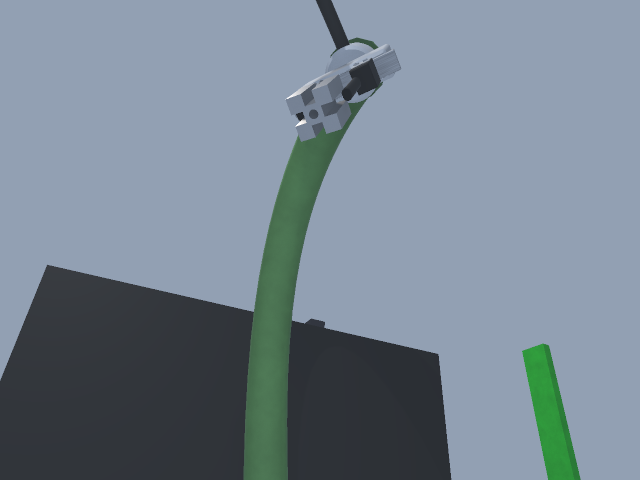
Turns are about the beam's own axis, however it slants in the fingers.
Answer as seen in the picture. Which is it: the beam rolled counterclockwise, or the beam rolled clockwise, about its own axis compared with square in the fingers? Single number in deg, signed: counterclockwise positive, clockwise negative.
-6

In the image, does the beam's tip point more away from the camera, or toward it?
Toward
